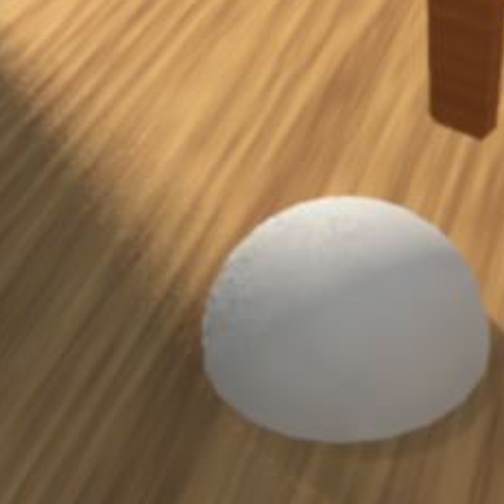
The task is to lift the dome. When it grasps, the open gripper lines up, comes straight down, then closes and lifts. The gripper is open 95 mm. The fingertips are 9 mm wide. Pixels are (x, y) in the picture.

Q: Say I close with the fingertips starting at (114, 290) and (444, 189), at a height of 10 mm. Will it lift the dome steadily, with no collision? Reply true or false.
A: false
